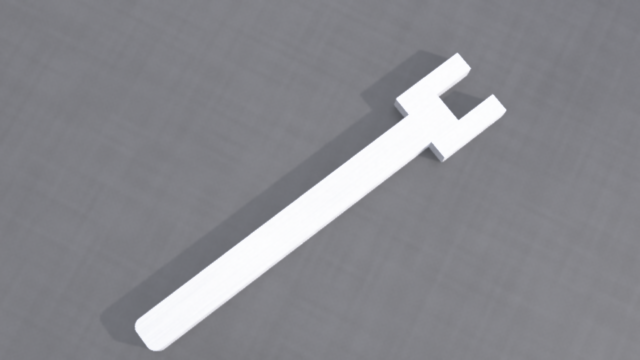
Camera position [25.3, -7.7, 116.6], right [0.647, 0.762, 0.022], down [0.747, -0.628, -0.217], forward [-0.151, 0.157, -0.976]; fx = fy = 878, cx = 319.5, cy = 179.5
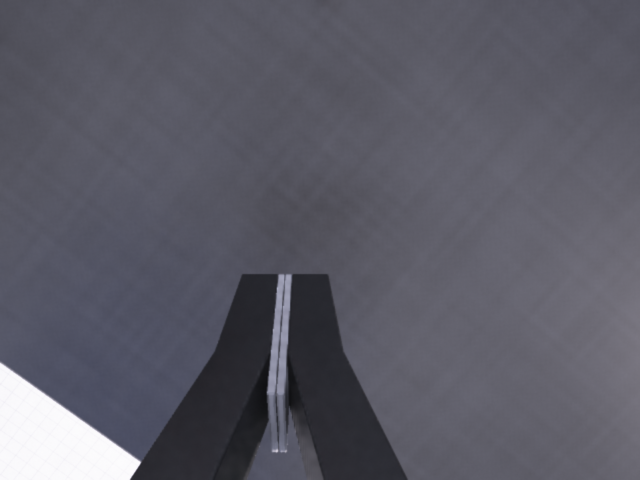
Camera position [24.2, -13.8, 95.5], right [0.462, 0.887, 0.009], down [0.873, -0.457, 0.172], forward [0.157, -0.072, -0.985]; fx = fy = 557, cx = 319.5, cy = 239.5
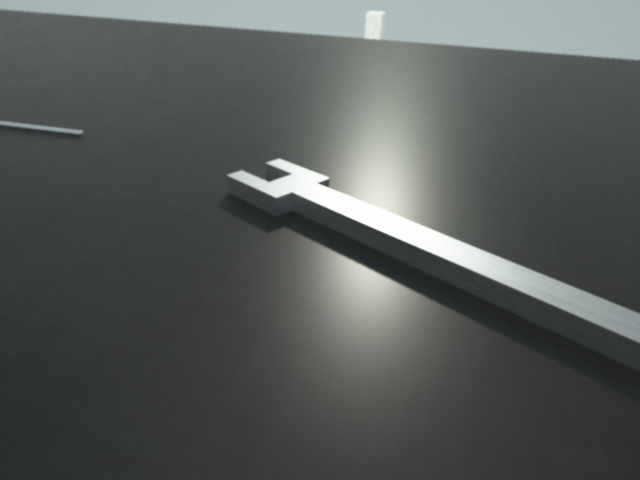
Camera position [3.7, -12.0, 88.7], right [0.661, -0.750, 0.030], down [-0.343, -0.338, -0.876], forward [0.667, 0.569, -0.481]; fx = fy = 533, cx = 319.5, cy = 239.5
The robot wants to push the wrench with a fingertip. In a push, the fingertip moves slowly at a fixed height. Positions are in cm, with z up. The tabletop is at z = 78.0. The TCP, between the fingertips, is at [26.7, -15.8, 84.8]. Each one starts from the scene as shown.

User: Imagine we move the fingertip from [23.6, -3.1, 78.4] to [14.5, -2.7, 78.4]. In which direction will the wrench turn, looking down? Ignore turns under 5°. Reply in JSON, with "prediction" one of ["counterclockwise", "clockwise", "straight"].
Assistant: {"prediction": "clockwise"}

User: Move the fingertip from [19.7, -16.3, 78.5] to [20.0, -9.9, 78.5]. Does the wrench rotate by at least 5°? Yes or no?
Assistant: No

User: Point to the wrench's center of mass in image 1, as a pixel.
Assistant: [333, 195]

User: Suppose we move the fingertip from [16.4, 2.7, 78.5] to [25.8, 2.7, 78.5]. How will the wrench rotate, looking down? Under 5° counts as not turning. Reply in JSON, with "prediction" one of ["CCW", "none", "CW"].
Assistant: {"prediction": "CW"}

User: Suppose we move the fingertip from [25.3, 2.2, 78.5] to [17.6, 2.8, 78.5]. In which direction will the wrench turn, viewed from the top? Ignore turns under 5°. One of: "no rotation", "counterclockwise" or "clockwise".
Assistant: counterclockwise

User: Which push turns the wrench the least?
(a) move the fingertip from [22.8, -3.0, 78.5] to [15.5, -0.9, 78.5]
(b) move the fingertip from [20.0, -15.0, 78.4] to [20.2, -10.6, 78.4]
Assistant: (b)
